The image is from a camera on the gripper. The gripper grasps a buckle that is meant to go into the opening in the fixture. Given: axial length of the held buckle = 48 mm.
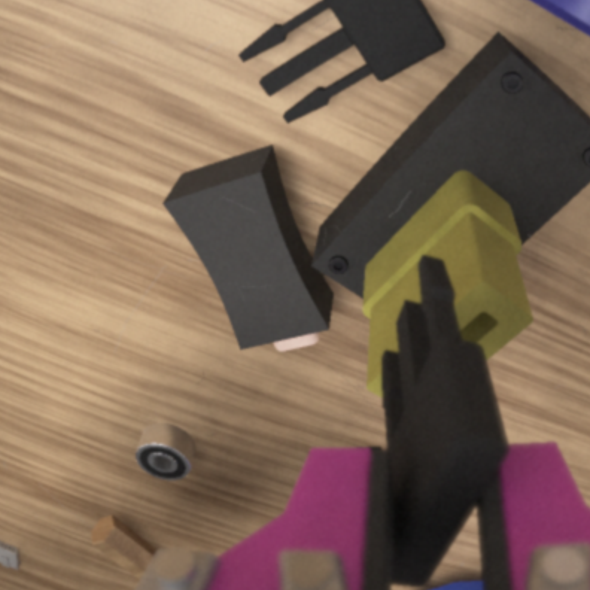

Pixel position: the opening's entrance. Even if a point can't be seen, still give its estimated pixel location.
(447, 355)
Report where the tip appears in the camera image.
(411, 312)
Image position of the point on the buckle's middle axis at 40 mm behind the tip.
(433, 479)
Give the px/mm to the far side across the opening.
3.5
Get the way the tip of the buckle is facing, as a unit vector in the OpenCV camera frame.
[-0.09, -0.56, 0.82]
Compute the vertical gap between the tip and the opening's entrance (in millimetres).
11 mm
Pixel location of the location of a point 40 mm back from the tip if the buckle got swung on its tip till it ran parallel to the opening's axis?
(416, 491)
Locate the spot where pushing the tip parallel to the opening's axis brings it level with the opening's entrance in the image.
(410, 279)
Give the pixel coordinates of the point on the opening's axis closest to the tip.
(450, 389)
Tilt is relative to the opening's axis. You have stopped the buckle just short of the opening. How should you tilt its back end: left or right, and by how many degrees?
Left, 3.4°
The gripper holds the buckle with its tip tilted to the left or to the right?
The tip is tilted to the left.
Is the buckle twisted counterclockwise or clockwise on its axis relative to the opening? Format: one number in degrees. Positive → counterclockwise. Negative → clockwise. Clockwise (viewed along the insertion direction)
+21.3
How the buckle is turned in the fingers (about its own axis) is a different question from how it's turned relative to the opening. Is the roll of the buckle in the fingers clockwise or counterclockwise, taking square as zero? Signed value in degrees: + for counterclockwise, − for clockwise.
-21.0
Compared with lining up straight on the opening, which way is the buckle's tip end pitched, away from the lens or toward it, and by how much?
Away from the lens, 3.4°
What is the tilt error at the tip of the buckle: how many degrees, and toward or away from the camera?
3.4° away from the camera
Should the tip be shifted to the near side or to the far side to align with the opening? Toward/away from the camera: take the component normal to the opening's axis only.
far side
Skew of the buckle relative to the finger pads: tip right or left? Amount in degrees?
left, 4.7°
